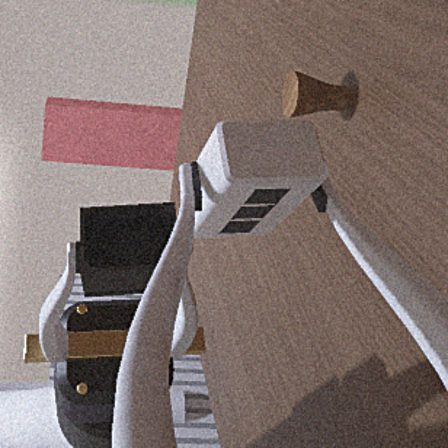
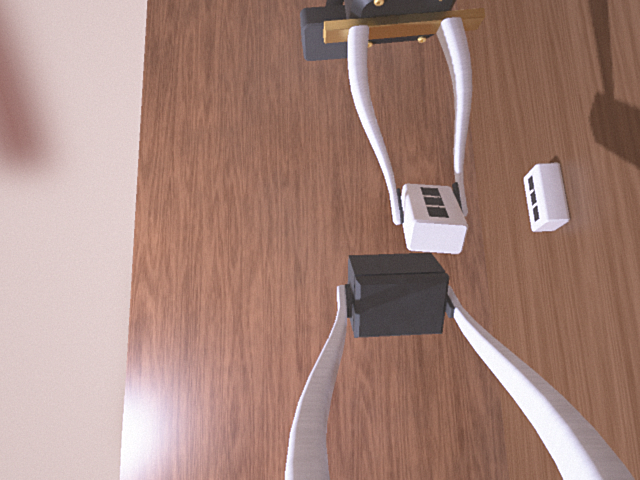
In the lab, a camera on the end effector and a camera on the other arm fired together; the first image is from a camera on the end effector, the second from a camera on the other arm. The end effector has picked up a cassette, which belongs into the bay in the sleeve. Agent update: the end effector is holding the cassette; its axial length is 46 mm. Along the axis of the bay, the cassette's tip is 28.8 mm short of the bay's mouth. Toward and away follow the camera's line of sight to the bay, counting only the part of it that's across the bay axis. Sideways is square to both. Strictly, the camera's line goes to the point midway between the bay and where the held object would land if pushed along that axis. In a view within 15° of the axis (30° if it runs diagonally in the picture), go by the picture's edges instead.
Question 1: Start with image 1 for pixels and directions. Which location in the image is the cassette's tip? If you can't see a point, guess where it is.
(225, 210)

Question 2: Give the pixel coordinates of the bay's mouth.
(129, 236)

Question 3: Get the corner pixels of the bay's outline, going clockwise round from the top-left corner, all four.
(83, 210), (171, 205), (177, 262), (84, 268)

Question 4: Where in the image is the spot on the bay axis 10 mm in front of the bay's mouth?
(128, 223)

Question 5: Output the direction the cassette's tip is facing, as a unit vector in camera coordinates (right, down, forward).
[-0.17, 0.50, 0.85]

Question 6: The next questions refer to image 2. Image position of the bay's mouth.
(388, 280)

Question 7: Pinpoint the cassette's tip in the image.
(437, 238)

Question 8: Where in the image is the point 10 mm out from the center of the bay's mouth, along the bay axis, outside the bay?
(383, 270)

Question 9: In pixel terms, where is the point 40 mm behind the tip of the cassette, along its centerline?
(426, 202)

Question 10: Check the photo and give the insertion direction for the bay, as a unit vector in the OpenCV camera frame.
[0.08, 0.38, -0.92]

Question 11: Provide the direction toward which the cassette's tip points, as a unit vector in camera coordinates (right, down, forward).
[-0.07, 0.52, -0.85]

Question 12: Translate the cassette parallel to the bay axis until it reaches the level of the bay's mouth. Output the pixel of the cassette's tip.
(459, 262)

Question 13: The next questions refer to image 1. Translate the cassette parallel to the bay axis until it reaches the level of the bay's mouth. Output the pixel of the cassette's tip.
(216, 250)

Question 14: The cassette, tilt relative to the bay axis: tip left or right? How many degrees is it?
left, 9.8°

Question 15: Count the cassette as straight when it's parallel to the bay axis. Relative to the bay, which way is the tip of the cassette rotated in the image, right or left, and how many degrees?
Left, 9.8 degrees

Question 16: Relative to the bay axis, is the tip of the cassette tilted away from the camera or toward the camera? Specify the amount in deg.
away, 7.3°

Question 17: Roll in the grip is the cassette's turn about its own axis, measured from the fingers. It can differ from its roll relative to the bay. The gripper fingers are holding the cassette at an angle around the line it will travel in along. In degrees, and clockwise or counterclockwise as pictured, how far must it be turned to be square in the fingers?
6.4 degrees, clockwise

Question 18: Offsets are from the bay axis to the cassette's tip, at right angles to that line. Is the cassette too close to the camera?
Yes.

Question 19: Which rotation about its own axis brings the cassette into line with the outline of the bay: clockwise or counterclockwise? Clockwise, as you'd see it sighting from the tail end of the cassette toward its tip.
clockwise

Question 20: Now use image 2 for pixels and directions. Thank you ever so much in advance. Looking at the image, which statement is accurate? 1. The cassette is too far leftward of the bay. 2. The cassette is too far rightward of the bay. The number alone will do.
2

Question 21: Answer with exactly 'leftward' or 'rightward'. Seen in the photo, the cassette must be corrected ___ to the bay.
leftward
